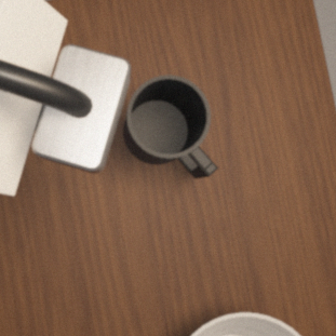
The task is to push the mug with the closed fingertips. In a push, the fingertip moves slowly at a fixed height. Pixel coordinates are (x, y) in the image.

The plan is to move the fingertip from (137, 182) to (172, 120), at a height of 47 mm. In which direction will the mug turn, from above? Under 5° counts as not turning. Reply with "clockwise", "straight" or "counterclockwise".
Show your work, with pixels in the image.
In the image, it goes mostly up.
The center of mass is at (165, 130).
The push's line passes through the center of mass.
Pushing up, through the center of mass, slides it with almost no turn.
Answer: straight
